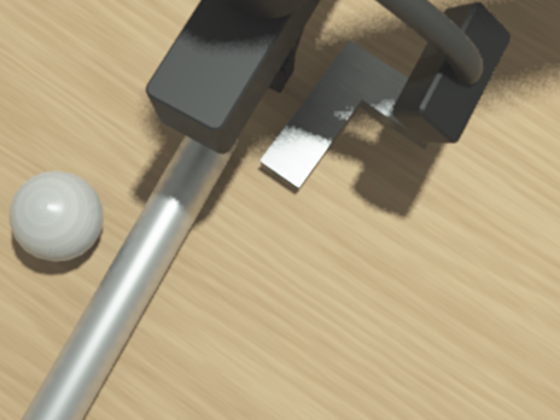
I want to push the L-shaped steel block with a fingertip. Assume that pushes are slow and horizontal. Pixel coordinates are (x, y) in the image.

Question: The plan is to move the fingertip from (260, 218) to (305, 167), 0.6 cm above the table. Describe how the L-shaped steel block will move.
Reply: It slides along with almost no turn.
